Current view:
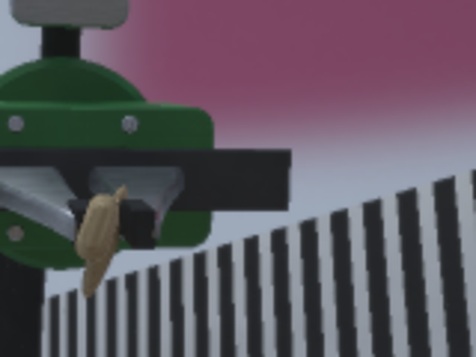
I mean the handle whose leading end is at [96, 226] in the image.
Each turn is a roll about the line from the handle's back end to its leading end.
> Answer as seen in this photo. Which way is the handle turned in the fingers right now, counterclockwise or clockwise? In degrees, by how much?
Clockwise, 19.8°

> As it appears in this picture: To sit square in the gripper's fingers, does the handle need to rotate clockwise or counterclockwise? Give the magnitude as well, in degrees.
Counterclockwise, 19.8°

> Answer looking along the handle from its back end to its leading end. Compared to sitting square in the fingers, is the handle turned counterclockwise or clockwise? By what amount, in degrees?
Counterclockwise, 19.8°
